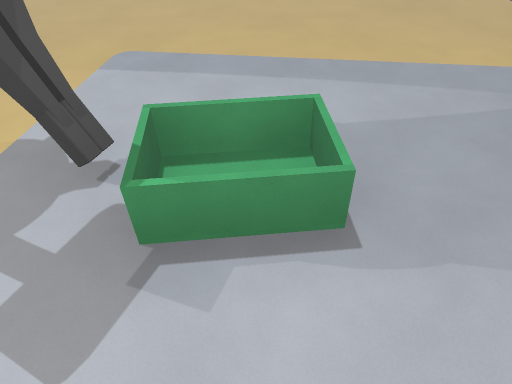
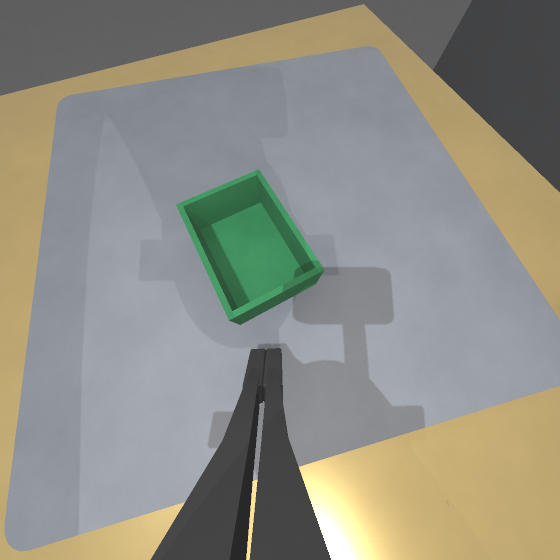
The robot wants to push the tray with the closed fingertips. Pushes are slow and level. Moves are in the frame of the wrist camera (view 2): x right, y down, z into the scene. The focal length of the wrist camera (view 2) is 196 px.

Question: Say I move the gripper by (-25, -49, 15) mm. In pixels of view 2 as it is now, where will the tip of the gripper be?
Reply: (234, 281)

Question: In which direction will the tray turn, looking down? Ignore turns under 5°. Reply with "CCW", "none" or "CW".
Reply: CW

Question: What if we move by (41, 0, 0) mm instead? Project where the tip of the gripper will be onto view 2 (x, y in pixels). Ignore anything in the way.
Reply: (328, 356)

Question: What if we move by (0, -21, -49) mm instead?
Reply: (257, 352)

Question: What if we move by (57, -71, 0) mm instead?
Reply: (353, 248)
